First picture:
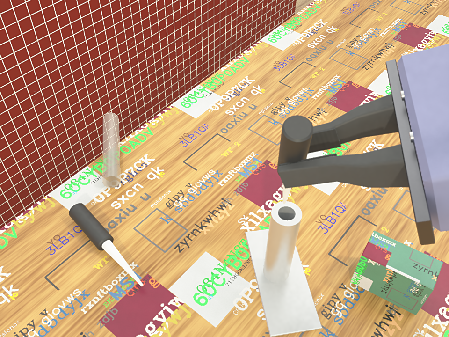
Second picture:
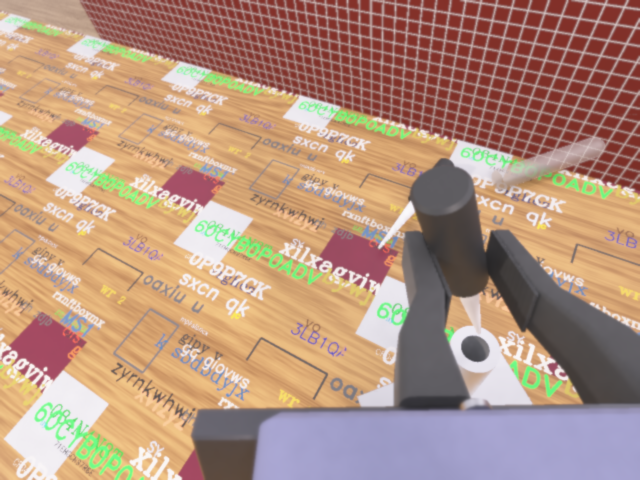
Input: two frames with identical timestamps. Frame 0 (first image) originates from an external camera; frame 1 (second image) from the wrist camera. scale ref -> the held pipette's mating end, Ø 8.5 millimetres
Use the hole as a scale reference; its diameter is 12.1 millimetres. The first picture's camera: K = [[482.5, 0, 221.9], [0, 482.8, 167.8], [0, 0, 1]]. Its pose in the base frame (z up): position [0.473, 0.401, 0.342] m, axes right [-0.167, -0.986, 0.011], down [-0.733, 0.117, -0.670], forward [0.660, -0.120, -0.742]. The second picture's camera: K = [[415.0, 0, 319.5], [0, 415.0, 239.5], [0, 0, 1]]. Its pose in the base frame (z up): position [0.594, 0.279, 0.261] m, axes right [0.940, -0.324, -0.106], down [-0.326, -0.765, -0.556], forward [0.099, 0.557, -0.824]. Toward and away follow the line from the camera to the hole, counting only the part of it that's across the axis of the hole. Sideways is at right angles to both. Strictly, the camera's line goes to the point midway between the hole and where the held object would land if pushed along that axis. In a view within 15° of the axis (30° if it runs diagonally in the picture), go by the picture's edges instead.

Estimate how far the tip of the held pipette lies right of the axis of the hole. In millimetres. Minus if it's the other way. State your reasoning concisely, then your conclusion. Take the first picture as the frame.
Lower end at (284, 202), hole at (286, 213)
Gap along the axis ≈ 11.3 mm
Pushed straight in, it lands at (282, 212)
Its miss has a component of 4.3 px left
Scale that way ≈ 1.49 px/mm
Offset = 4.3 / 1.49 = 2.9 mm
Final answer: -2.9

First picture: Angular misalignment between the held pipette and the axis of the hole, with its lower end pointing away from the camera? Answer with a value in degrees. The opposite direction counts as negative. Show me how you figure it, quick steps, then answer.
Lower end at (284, 202)
50 mm back along its center line: (290, 170)
If it were straight, that would be at (293, 149)
The difference has a component of 17.9 px towards the camera
At about 1.25 px/mm, that's 17.9 / 1.25 = 14.3 mm
Its top leans asin(14.3 / 50) = 17° that way, so its lower end points away from the camera
Final answer: 17
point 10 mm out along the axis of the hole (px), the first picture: (288, 204)
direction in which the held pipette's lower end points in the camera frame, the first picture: [0.05, 0.43, 0.90]
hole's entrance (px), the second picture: (475, 348)
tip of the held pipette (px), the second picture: (478, 332)
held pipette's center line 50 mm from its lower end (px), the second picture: (464, 277)
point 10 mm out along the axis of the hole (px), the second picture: (480, 340)
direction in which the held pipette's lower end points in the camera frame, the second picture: [0.39, 0.53, 0.76]
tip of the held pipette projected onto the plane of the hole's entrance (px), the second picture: (473, 342)
